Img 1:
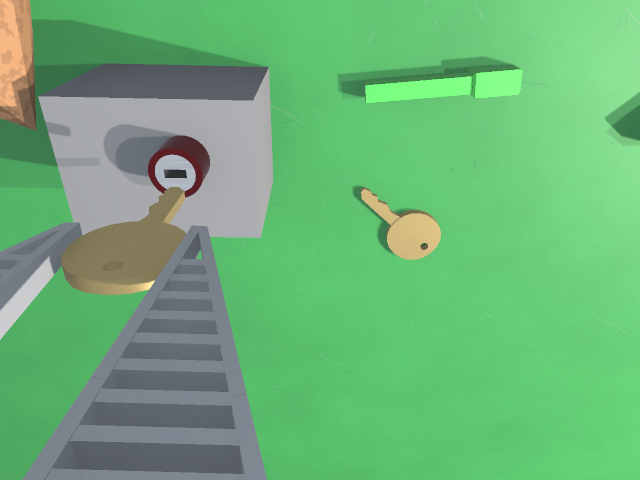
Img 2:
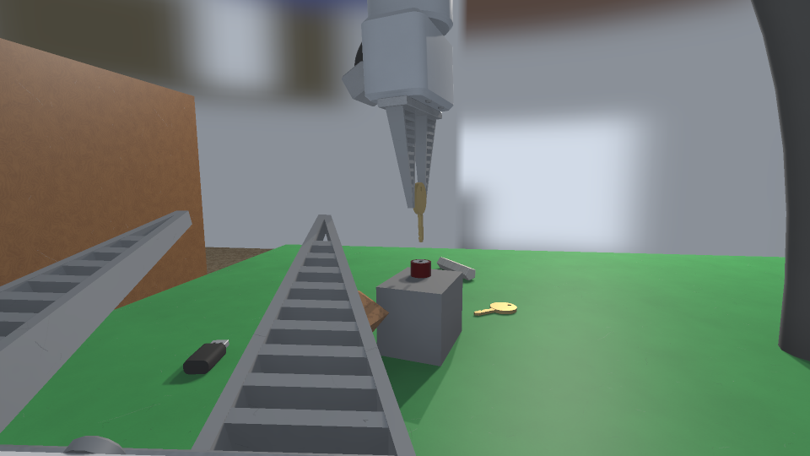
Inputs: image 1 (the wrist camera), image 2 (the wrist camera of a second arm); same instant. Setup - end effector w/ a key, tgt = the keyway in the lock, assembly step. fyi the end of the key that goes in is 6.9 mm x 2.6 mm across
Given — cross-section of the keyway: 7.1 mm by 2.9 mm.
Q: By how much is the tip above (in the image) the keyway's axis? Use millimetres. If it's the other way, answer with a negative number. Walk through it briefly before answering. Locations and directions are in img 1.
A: Tip at (175, 191), keyway at (175, 173)
Gap along the axis ≈ 15.6 mm
Pushed straight in, it lands at (188, 170)
Its miss has a component of 3.4 px toward the top of the picture
Scale that way ≈ 2.97 px/mm
Offset = 3.4 / 2.97 = 1.1 mm
=> 1.1
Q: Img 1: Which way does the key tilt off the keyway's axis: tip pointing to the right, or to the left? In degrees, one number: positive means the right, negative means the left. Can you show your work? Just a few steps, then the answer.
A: Tip at (175, 191)
30 mm back along its center line: (138, 240)
If it were straight, that would be at (142, 244)
The difference has a component of 3.0 px to the left
At about 4.25 px/mm, that's 3.0 / 4.25 = 0.7 mm
Its back end leans asin(0.7 / 30) = 1° that way, so its tip points to the right
=> 1
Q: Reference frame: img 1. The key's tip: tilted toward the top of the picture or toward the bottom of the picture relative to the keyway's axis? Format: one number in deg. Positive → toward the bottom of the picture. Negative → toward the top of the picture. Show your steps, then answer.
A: Tip at (175, 191)
30 mm back along its center line: (138, 240)
If it were straight, that would be at (142, 244)
The difference has a component of 3.7 px toward the top of the picture
At about 3.73 px/mm, that's 3.7 / 3.73 = 1.0 mm
Its back end leans asin(1.0 / 30) = 2° that way, so its tip points toward the bottom of the picture
=> 2
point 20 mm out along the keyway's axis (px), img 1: (156, 201)
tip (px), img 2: (421, 241)
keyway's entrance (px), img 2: (420, 261)
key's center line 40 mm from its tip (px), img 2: (419, 193)
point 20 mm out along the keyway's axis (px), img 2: (420, 237)
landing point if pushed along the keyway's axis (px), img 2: (421, 260)
